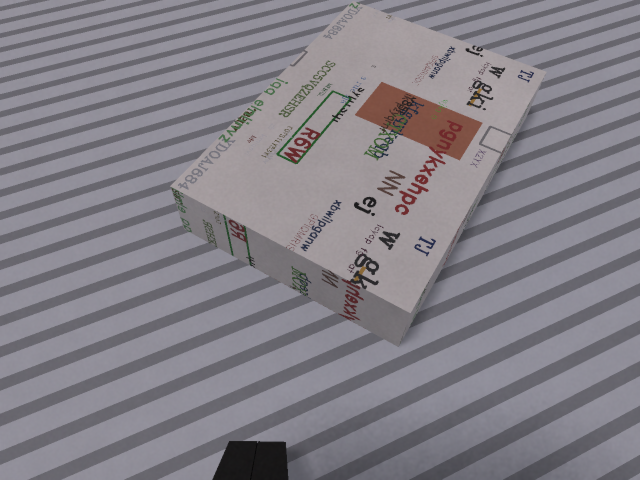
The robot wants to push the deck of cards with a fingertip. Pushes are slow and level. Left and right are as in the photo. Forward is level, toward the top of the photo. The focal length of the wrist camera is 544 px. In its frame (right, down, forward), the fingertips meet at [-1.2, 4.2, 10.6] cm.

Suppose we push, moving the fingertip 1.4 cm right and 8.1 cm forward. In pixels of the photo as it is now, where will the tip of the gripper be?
[326, 146]

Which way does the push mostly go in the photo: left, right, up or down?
up

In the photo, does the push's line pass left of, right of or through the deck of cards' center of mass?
Left of it

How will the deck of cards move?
It slides, and turns clockwise by about 10° (seen from above).

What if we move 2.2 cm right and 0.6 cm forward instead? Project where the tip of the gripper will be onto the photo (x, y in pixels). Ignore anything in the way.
[369, 423]

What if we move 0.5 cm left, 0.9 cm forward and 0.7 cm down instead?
[240, 418]

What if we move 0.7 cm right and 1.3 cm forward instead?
[296, 385]

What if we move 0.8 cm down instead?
[261, 462]
